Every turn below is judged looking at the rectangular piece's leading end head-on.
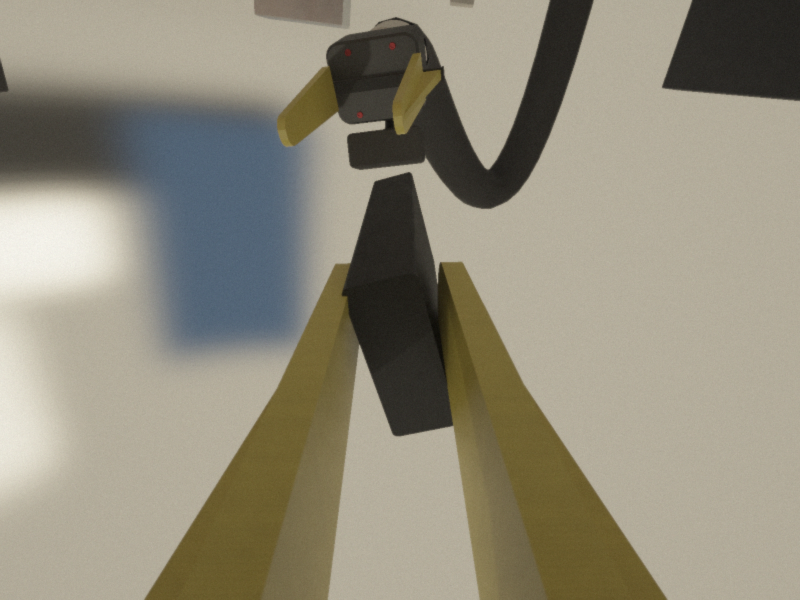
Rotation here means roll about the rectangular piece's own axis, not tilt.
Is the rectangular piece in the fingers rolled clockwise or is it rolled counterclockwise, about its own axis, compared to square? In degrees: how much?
14.4° clockwise
